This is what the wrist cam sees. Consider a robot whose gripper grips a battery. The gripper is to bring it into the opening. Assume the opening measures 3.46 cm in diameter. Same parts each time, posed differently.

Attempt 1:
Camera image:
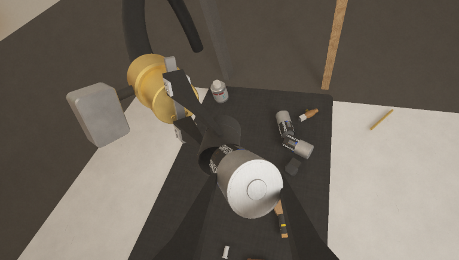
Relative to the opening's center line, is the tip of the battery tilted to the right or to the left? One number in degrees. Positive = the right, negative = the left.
-14
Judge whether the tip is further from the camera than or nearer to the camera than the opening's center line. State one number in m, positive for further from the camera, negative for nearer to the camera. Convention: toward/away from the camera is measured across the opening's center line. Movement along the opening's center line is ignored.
-0.0130
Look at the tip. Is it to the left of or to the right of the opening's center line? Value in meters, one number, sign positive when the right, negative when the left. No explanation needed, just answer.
0.0104
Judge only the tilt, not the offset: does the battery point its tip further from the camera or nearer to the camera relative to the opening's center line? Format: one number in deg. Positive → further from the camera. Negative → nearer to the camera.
29
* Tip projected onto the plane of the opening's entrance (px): x=231, y=152

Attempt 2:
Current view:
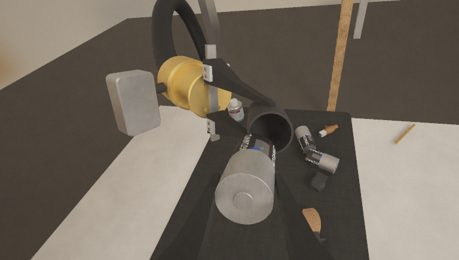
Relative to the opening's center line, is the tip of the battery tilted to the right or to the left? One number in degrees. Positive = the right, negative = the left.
8
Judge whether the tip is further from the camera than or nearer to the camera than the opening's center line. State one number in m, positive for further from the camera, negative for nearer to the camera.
0.0118
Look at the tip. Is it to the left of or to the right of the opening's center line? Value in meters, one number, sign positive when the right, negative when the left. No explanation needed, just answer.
-0.0145
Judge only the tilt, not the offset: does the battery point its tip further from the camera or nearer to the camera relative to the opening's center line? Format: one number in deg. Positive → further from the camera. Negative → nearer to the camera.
2
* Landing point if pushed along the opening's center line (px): x=255, y=149

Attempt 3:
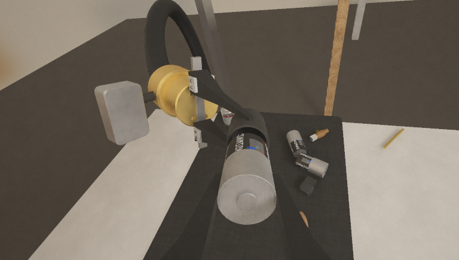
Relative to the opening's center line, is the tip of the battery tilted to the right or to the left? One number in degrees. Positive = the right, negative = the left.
0
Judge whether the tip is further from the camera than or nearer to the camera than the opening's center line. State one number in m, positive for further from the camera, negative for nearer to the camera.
0.0000
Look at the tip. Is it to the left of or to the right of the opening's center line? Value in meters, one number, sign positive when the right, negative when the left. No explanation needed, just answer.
0.0000
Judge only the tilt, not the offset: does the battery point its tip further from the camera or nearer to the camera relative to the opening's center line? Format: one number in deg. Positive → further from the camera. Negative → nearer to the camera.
0
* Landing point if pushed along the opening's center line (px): x=247, y=145

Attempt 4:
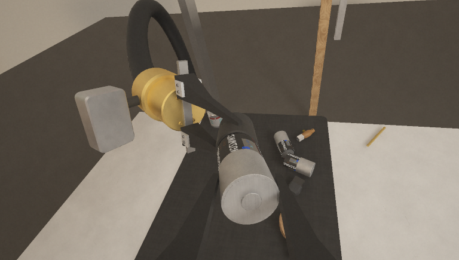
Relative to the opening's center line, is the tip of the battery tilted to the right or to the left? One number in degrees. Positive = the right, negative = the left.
-6
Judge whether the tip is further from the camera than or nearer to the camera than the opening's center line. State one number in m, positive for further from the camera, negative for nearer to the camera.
-0.0045
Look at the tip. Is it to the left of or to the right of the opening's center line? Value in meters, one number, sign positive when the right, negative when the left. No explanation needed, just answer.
0.0002
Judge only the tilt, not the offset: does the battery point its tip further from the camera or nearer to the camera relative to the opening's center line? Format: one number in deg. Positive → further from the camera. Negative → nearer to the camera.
0
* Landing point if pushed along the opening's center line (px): x=237, y=146

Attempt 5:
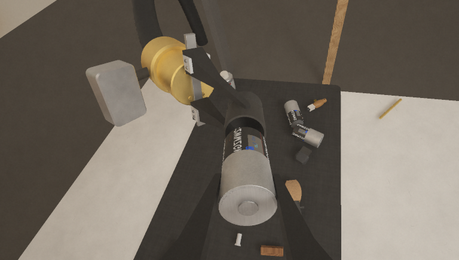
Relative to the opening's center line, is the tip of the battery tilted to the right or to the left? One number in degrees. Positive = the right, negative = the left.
-2
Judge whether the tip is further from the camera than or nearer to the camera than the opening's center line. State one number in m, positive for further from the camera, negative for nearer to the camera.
-0.0021
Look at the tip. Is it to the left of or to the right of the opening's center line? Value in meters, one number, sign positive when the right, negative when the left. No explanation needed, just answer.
0.0003
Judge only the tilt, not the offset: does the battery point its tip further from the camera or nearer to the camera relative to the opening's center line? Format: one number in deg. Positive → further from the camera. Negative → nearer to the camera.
0
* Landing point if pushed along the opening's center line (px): x=245, y=132

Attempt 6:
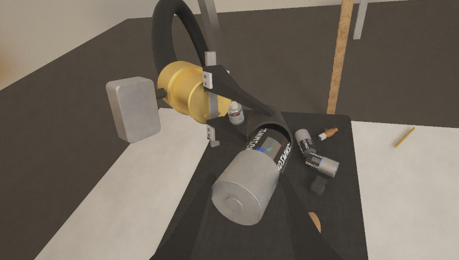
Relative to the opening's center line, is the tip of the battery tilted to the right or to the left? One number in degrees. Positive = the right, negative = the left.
27
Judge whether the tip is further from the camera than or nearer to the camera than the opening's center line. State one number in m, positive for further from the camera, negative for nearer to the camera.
-0.0001
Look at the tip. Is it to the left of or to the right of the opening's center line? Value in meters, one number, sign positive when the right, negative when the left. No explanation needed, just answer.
0.0000
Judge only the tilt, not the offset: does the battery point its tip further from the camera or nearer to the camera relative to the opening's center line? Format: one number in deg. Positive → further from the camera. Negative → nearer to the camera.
-4
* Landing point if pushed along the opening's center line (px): x=270, y=143

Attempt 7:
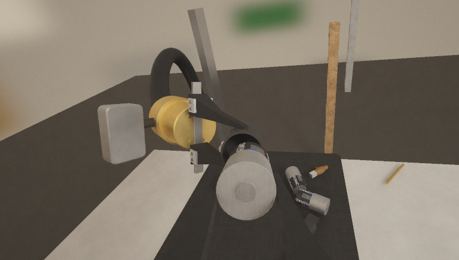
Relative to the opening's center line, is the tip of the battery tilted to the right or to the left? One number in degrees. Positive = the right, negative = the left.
2
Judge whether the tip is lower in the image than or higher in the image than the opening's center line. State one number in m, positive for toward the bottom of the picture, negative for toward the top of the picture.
0.0048
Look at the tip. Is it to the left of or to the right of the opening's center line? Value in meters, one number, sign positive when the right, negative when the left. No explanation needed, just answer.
0.0057
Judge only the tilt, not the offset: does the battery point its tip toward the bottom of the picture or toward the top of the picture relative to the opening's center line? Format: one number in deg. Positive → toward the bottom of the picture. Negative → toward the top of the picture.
0
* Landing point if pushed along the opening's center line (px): x=248, y=158

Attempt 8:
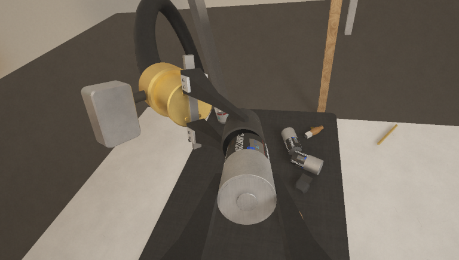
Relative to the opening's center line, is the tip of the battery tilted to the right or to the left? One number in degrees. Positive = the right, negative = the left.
2
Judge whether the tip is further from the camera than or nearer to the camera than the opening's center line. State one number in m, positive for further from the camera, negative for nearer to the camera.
0.0004
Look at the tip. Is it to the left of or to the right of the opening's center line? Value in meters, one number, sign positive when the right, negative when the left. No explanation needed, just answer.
0.0032
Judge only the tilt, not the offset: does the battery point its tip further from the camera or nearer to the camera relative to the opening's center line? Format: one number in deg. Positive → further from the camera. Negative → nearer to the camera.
1
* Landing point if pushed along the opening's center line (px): x=247, y=148
